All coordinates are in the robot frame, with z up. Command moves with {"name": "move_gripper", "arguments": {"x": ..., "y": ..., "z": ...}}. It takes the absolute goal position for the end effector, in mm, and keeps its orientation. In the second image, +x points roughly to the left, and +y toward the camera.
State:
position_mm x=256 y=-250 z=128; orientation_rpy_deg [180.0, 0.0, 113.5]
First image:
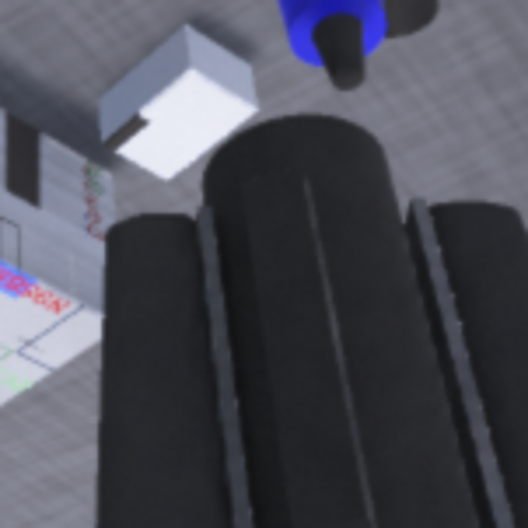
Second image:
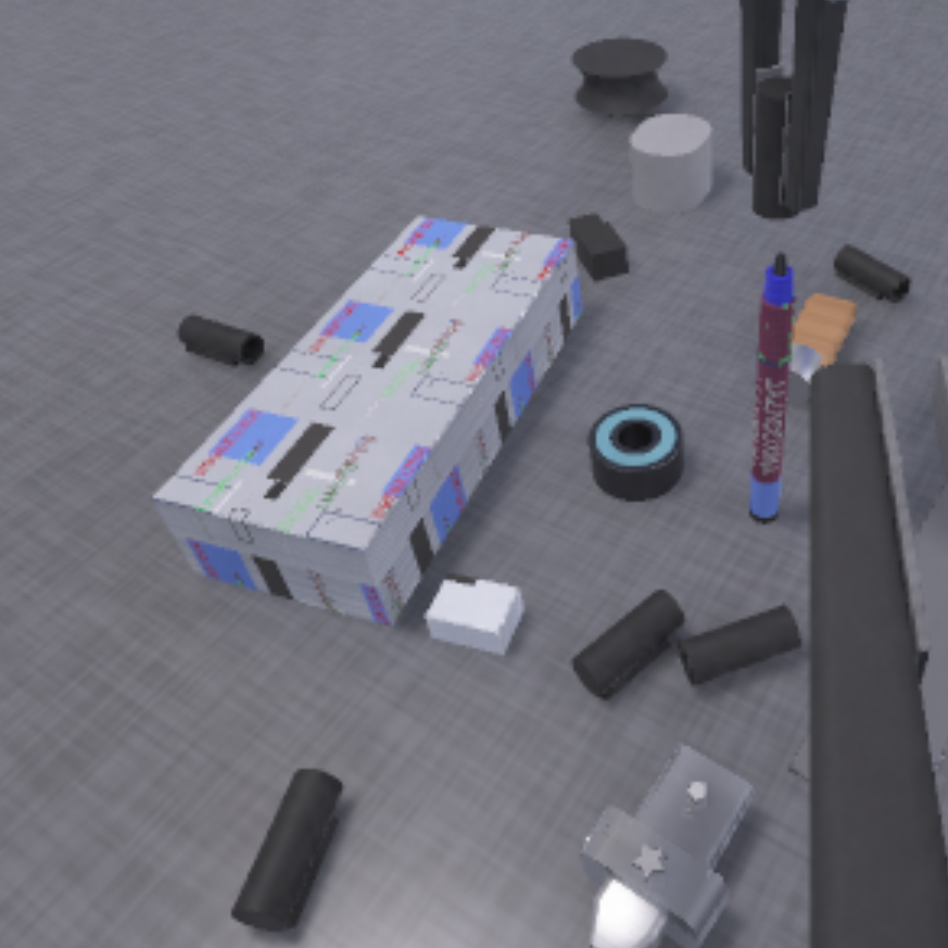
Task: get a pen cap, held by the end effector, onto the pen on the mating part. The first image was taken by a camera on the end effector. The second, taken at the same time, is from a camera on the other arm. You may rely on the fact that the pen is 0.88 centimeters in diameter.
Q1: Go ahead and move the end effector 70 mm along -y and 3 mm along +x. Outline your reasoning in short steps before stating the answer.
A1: Now at x=256 y=-250 z=128
Move by x=3 y=-70 z=0
x: 256 + 3 = 259
y: -250 - 70 = -320
z: 128 + 0 = 128
Answer: {"name": "move_gripper", "arguments": {"x": 259, "y": -320, "z": 128}}
